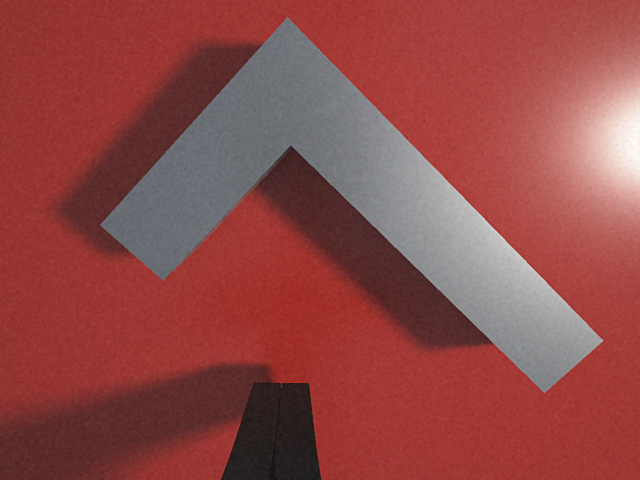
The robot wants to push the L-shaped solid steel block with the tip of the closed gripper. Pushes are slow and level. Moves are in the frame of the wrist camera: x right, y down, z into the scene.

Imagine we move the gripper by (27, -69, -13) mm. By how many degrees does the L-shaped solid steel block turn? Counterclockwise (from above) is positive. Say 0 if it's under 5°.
24
